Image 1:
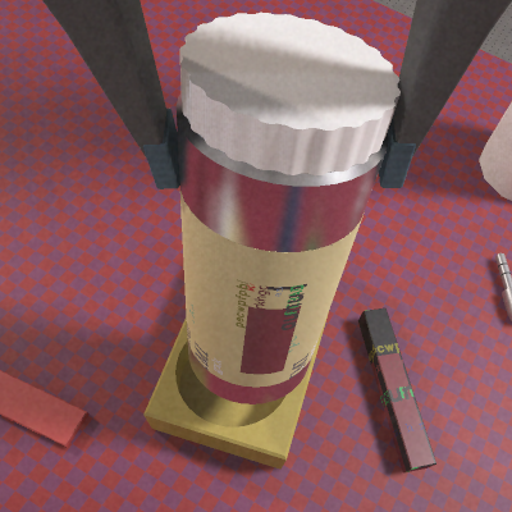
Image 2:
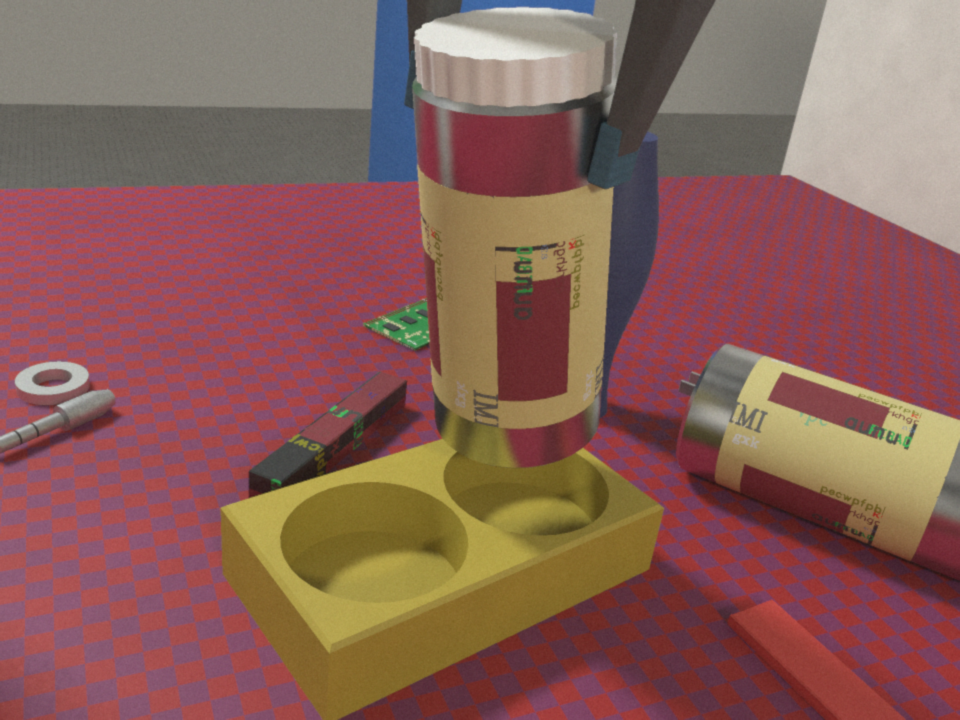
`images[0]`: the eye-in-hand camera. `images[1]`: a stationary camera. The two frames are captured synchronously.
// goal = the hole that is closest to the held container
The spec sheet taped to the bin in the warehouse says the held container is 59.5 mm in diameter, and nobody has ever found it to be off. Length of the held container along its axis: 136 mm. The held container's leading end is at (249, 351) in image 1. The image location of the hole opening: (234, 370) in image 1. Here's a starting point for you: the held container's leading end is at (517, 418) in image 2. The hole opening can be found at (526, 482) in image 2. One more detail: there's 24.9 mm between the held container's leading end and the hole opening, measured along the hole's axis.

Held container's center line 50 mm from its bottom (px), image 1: (259, 285)
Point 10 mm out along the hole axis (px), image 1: (234, 363)
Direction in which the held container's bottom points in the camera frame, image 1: [-0.14, 0.55, 0.82]
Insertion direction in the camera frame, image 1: [-0.10, 0.41, 0.91]
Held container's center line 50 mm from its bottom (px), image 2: (516, 298)
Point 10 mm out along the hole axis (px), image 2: (529, 459)
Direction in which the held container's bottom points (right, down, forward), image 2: [0.03, 0.83, 0.56]
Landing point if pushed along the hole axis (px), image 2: (508, 474)
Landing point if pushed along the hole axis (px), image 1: (248, 369)

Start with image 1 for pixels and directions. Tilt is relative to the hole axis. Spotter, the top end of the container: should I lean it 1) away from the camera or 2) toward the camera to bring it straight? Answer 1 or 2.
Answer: 2

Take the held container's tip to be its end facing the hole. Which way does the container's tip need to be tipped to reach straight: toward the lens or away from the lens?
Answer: Away from the lens, by 10°.

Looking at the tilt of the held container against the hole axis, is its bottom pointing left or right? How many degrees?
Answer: Left, 2°

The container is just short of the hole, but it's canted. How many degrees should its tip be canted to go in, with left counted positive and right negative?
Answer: -2°

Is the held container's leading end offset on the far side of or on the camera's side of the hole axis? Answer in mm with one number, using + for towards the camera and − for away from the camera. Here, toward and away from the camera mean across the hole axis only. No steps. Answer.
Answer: -0.9
